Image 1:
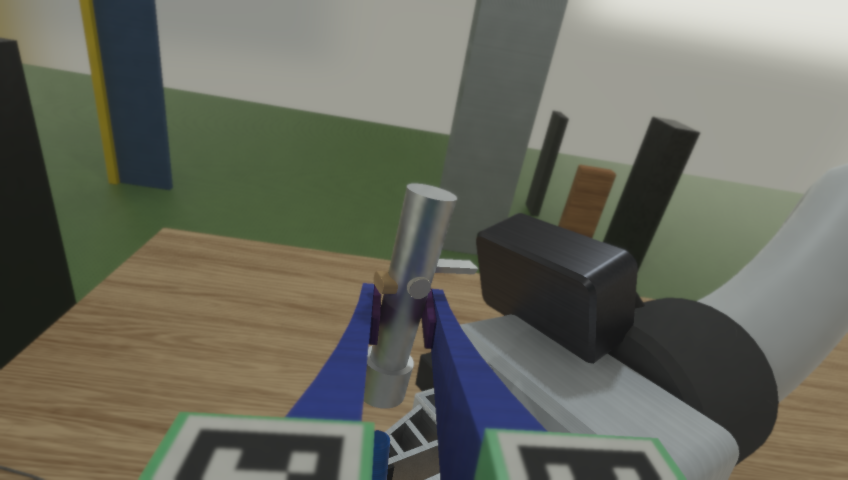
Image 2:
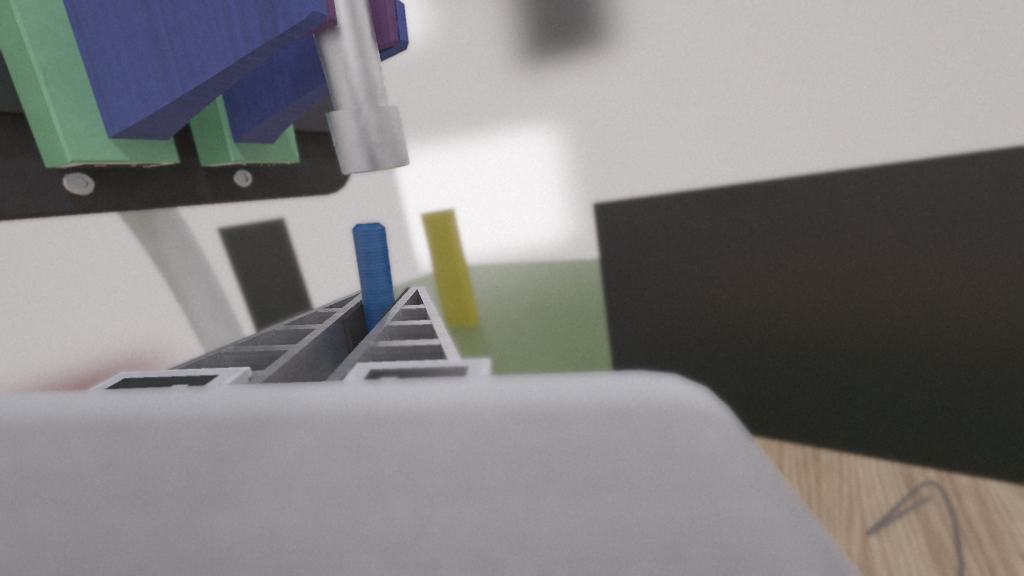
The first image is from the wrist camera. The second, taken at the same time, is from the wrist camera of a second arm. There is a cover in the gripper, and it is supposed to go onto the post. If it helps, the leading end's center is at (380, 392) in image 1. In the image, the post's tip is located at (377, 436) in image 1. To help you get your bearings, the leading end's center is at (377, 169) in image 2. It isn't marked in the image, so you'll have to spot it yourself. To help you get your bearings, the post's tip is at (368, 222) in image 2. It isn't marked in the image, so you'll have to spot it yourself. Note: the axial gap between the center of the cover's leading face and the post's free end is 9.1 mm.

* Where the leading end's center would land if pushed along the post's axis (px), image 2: (384, 223)

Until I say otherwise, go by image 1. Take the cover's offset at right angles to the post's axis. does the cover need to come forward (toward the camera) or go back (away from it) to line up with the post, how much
forward, 4 mm
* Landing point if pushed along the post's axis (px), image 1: (377, 423)
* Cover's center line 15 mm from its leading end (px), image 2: (353, 69)
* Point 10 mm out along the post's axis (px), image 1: (380, 401)
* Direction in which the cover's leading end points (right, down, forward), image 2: [0.11, 0.91, 0.39]
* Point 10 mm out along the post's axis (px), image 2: (360, 165)
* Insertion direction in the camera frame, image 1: [-0.09, 0.93, 0.36]
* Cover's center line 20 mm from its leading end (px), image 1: (399, 317)

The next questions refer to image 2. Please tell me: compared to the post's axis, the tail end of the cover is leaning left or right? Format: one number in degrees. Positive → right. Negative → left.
-7

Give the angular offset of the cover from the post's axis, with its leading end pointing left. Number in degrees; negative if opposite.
-7
